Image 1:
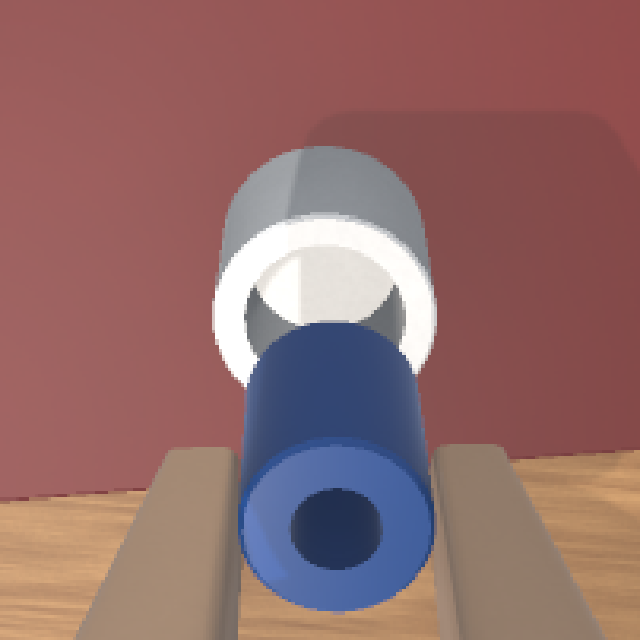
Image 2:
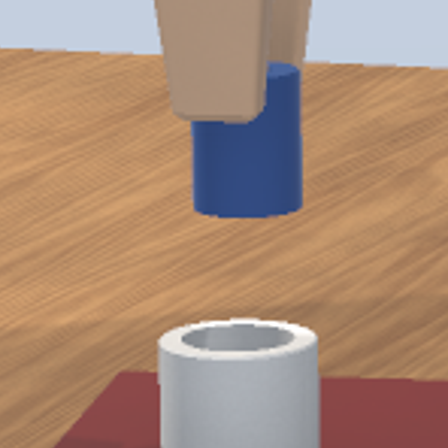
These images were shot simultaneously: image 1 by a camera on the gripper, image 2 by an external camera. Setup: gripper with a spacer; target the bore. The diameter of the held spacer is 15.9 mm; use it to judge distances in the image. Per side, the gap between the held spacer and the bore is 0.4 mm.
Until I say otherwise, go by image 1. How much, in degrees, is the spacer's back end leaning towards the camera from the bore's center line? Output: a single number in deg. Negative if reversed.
0

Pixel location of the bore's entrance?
(324, 319)

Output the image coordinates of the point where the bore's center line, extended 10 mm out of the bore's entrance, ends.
(325, 367)

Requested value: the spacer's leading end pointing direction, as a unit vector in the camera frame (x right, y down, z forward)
[0.01, -0.24, 0.97]

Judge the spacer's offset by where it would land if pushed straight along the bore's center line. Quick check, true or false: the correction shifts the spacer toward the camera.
False

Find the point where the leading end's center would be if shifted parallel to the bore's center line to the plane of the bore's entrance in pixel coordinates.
(330, 301)

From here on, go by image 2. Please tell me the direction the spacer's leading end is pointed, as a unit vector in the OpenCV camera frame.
[0.04, 0.96, 0.27]

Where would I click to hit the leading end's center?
(247, 206)

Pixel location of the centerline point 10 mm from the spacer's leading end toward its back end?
(246, 138)

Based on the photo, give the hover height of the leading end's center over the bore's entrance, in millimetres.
20

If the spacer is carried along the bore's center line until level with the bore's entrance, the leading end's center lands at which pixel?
(250, 339)

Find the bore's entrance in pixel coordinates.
(238, 337)

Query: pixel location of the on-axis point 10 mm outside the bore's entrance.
(236, 271)

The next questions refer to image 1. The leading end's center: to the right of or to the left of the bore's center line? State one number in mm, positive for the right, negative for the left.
1

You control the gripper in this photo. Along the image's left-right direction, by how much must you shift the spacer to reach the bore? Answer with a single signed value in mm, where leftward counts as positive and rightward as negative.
+1 mm

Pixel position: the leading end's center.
(332, 400)
